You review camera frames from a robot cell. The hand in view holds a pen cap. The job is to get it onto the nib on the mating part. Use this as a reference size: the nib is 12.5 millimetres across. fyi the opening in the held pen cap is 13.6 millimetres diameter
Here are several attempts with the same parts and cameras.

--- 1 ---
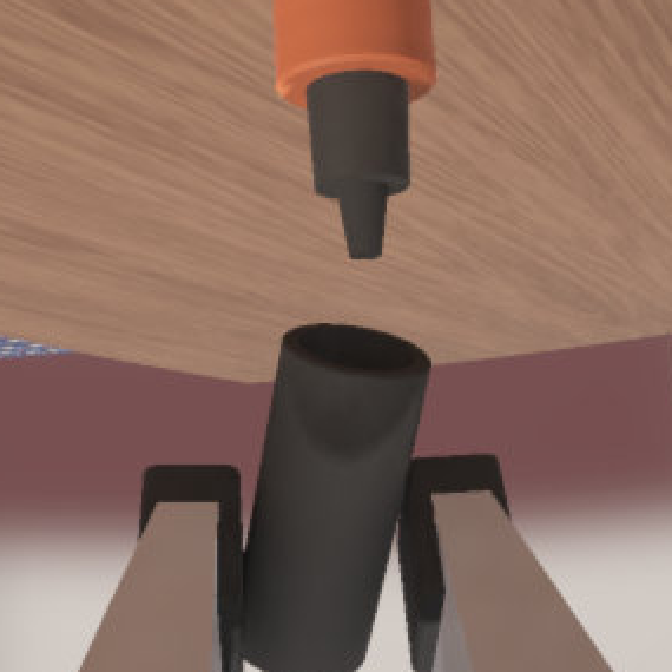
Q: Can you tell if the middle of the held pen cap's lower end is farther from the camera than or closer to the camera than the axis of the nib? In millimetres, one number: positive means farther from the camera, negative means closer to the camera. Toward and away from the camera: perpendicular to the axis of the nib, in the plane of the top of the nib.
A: 0
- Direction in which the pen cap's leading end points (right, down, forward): [0.15, -0.98, -0.08]

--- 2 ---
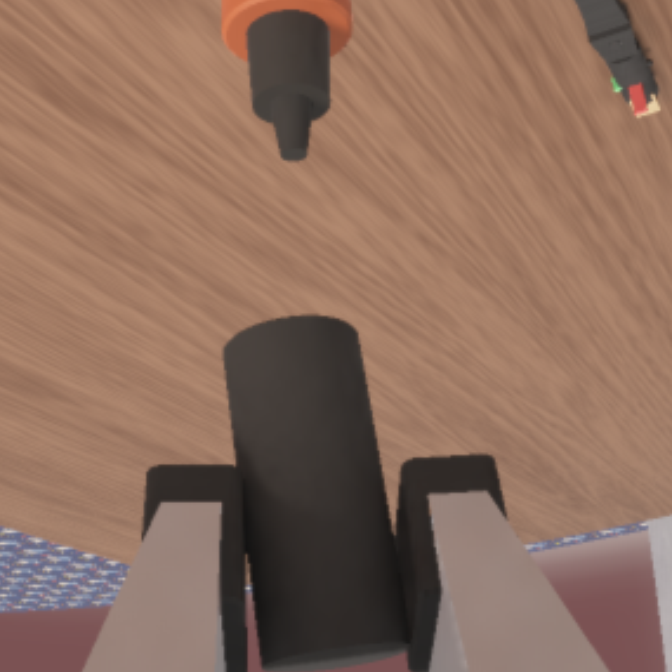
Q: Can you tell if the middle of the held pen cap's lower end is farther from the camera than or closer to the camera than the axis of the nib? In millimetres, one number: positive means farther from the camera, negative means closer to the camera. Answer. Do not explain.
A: -2
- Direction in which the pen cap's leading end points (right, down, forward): [-0.12, -0.78, 0.62]

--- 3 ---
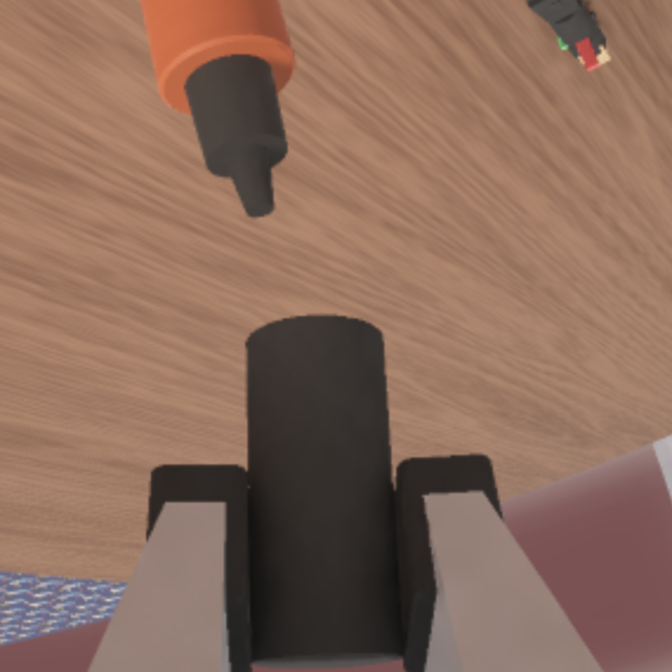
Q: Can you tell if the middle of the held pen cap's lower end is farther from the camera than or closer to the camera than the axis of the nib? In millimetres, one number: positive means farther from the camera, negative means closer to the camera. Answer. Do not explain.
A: 3
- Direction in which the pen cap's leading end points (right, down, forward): [-0.02, -0.81, 0.58]

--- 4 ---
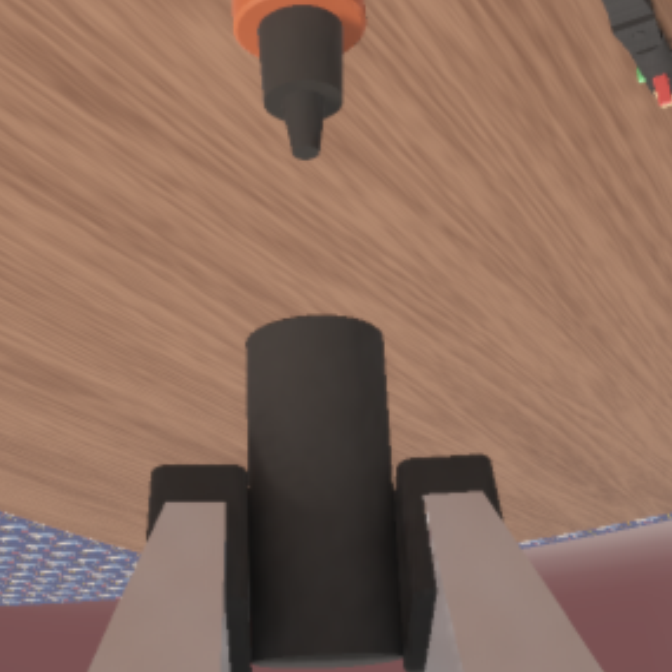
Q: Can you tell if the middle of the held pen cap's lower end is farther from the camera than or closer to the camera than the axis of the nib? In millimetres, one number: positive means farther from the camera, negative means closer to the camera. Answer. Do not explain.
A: 0
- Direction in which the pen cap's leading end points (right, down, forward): [-0.02, -0.81, 0.58]

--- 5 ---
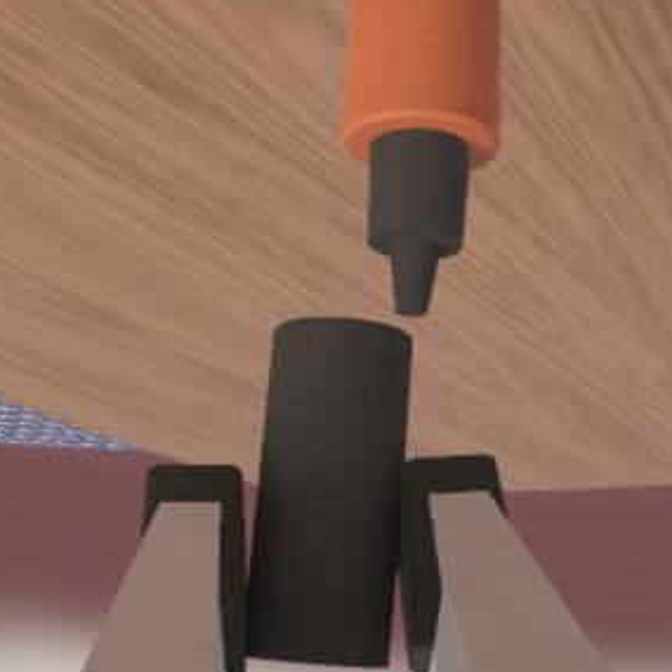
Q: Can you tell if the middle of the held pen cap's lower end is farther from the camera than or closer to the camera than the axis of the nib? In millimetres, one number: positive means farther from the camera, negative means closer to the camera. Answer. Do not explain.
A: 11
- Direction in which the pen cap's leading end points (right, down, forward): [0.10, -0.87, 0.48]

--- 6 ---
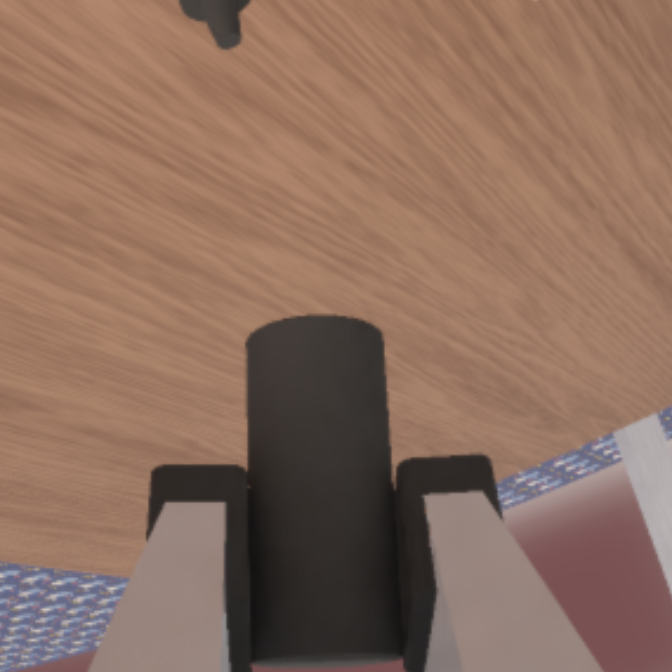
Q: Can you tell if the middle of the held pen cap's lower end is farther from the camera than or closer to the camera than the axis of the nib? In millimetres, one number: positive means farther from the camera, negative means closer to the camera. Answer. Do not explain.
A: 0
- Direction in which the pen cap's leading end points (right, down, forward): [-0.02, -0.81, 0.58]

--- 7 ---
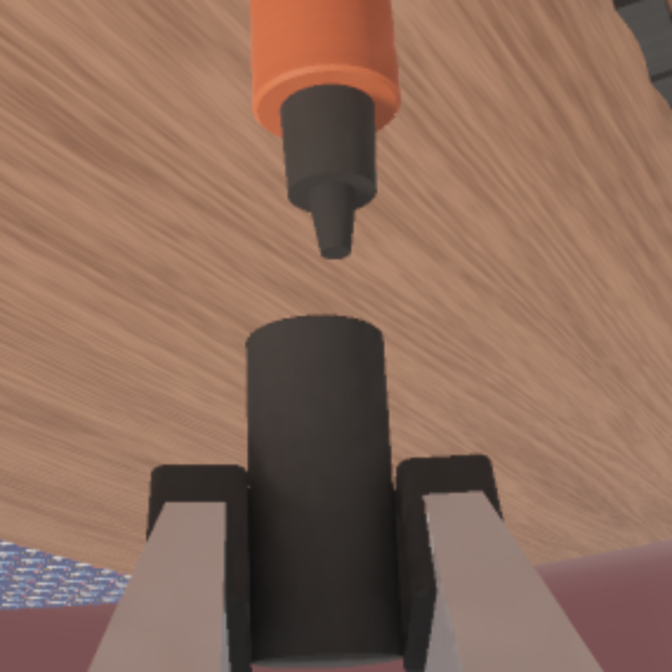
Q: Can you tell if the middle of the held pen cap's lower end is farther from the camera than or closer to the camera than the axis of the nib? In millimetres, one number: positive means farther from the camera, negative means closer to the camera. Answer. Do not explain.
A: 9
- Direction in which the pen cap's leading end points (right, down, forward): [-0.02, -0.81, 0.58]

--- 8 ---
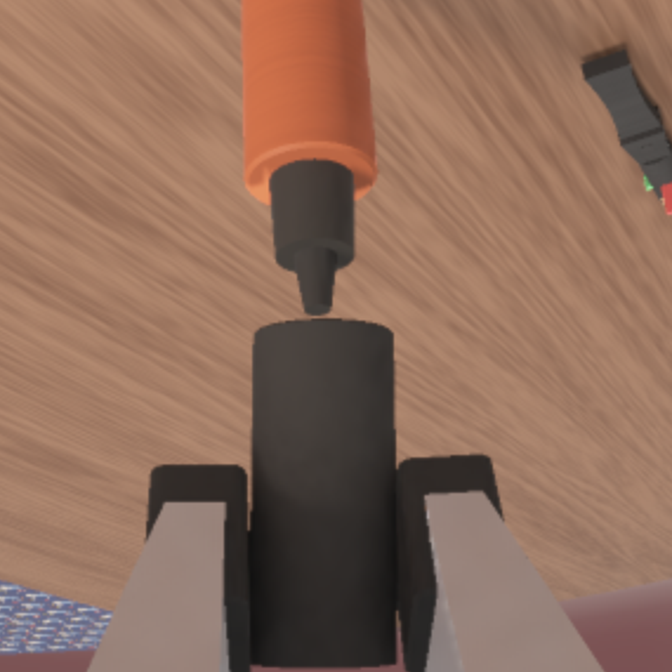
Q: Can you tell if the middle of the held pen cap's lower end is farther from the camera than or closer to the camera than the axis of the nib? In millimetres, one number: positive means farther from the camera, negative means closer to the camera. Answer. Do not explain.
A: -14
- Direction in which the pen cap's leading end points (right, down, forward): [0.01, -0.90, 0.45]
